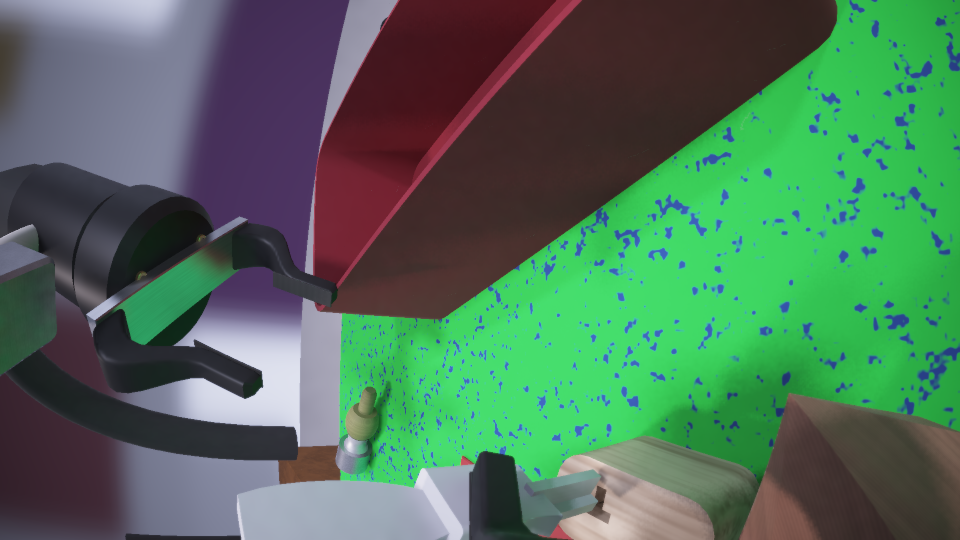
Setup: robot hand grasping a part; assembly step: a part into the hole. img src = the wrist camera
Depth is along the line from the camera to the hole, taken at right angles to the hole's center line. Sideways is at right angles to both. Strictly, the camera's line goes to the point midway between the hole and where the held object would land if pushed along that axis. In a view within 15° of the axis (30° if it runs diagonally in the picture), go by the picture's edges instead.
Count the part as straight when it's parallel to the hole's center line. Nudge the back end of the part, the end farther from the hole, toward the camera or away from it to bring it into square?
Away from it
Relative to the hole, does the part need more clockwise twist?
No.
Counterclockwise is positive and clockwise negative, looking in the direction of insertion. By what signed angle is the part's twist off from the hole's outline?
-18.0°
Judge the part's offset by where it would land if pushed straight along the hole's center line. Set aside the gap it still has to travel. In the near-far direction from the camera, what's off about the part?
It's too near the camera.
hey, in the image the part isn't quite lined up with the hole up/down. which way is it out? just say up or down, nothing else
up
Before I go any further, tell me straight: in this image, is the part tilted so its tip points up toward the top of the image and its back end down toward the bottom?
No
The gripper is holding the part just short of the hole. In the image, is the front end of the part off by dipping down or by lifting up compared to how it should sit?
down
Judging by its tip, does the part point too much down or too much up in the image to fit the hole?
down
